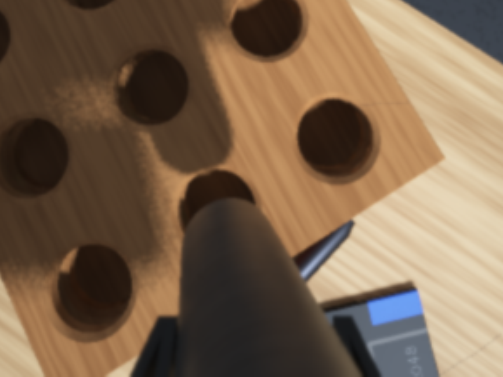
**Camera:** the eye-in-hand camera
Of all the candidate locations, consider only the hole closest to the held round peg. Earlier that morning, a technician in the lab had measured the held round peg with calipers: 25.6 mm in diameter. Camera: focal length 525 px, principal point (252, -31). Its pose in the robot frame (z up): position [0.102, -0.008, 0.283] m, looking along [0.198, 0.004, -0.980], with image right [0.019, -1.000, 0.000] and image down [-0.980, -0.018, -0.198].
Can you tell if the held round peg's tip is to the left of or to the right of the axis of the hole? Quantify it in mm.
Right, 5.8 mm
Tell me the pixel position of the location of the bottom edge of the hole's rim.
(215, 255)
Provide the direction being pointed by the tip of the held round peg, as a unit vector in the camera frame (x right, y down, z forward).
[-0.12, 0.21, 0.97]
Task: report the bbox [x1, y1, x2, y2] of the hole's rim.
[176, 170, 255, 254]
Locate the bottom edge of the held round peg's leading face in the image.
(229, 302)
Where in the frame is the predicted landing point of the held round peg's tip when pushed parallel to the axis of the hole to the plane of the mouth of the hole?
(234, 214)
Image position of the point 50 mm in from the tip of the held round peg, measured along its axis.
(251, 337)
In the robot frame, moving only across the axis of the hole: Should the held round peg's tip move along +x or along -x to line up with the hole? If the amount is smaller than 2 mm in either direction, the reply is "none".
none
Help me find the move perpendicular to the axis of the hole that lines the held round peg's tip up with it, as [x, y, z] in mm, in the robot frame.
[0.8, 5.8, 0.0]
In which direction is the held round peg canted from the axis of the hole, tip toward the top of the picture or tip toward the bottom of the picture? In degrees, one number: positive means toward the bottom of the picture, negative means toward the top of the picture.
1
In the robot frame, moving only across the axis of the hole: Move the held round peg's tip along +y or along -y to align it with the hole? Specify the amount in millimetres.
+y, 5.8 mm
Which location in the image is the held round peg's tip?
(229, 249)
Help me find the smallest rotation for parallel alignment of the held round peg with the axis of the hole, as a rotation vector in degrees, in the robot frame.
[-7, -1, 0]
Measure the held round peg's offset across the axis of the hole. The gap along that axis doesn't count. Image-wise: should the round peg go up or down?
Up
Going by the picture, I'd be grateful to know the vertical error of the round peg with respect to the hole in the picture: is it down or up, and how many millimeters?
Down, 0.9 mm
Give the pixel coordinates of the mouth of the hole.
(216, 211)
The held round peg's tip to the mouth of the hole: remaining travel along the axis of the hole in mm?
Unclear from nearly end-on: about 27 to 47 mm. A look from the side would settle it.
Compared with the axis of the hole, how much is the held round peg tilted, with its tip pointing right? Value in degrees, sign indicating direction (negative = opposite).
-7
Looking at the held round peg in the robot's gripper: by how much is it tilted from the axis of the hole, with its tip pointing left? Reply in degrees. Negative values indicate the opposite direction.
7
